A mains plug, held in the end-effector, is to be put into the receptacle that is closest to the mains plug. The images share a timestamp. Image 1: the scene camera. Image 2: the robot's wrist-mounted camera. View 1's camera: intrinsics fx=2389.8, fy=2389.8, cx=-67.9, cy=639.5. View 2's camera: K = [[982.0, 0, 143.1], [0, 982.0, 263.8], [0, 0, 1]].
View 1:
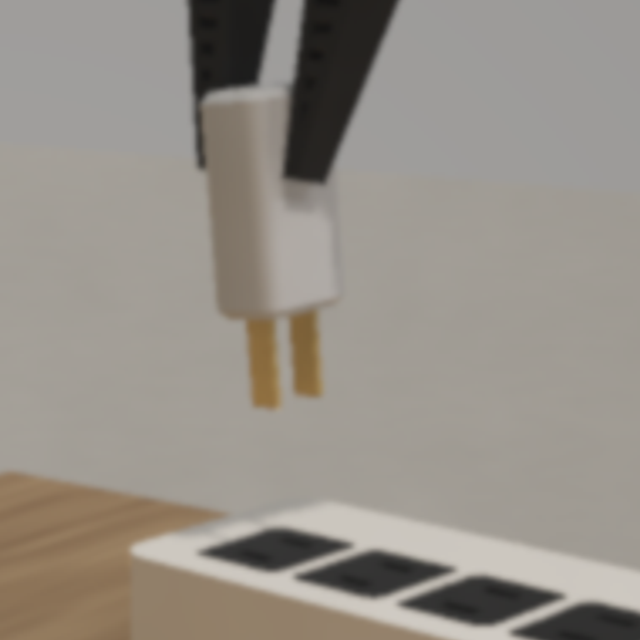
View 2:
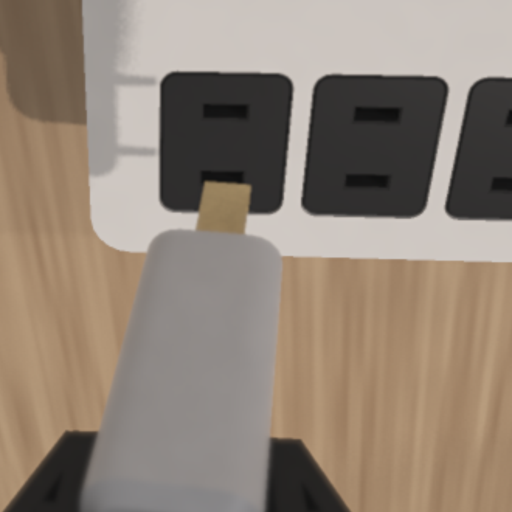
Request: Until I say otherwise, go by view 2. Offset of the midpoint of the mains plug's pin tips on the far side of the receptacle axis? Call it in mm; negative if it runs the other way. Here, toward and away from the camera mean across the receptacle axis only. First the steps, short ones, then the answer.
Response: View 2: tip at (225, 224), receptacle at (223, 146)
View 1: tip at (288, 402), receptacle at (275, 548)
Let g be the gap along the axis, d the offset away from view 2's camera, and s the offset to the right in view 2
s ≈ 0.0 mm
In view 2 it looks 11.2 mm out along the axis: 0.48 g + 0.88 d = 11.2
In view 1 it looks 29.1 mm out along the axis: 0.96 g - 0.23 d - 0.17 s = 29.1
Solving: g = 29.5 mm, d = -3.4 mm
So: -3.4
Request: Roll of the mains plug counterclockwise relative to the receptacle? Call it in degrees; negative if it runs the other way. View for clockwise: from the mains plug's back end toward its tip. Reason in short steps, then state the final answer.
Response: Across its tip, its midline runs from (203, 222) to (247, 226)
Matched to the receptacle, that would run from (203, 222) to (247, 226)
So it's rolled about 0°
So: 0
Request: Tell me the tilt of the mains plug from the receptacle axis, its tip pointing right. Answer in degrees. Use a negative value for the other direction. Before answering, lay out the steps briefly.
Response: Tip at (225, 224)
50 mm back along its center line: (182, 492)
If it were straight, that would be at (233, 493)
The difference has a component of 51.2 px left
At about 9.8 px/mm, that's 51.2 / 9.8 = 5.2 mm
Its back end leans asin(5.2 / 50) = 6° that way, so its tip points right
So: 6
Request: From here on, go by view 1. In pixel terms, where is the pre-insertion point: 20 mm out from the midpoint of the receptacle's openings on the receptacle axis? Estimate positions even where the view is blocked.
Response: (277, 452)
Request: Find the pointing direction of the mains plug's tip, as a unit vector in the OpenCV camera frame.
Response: [0.11, 0.96, 0.25]
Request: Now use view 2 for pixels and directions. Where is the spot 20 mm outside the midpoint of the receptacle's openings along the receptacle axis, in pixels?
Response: (225, 209)
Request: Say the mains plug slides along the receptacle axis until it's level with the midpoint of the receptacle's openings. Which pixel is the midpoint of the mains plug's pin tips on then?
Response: (223, 128)
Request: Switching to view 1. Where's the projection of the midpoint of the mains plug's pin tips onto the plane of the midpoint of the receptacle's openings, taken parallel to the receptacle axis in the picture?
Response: (285, 544)
